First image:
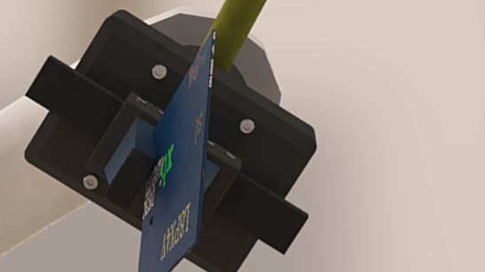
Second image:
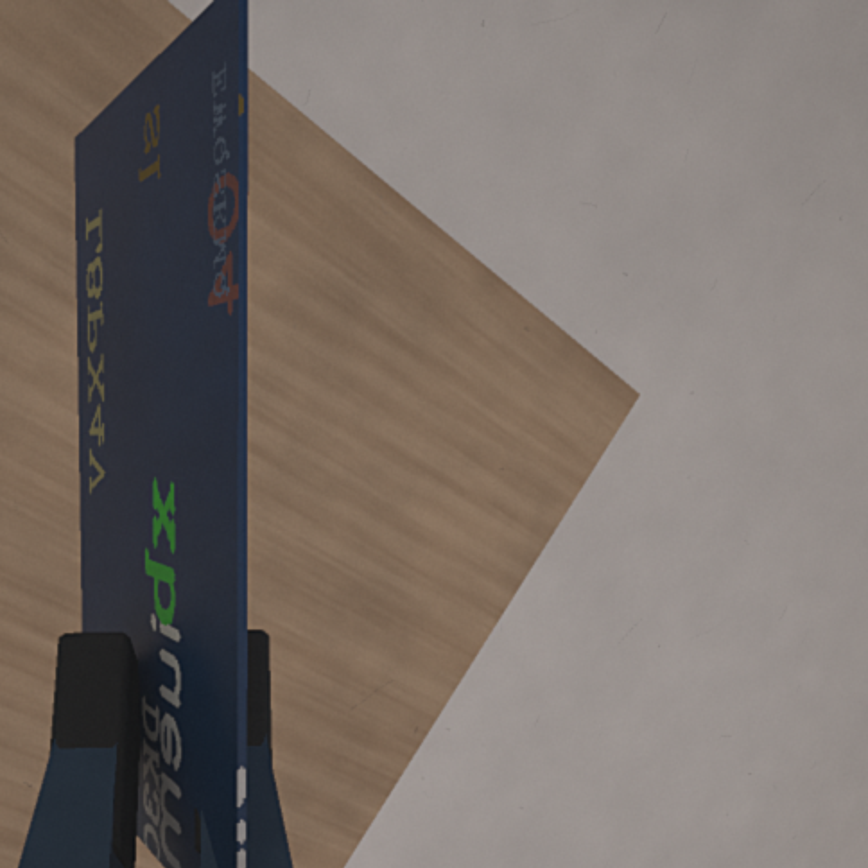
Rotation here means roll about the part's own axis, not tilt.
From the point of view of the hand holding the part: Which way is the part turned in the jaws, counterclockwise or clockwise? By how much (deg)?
Clockwise, 25°
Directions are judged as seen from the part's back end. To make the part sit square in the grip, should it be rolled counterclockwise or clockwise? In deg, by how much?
Counterclockwise, 25°
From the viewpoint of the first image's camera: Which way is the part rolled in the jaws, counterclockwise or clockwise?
Counterclockwise
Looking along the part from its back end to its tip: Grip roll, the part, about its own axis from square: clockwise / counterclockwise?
Clockwise
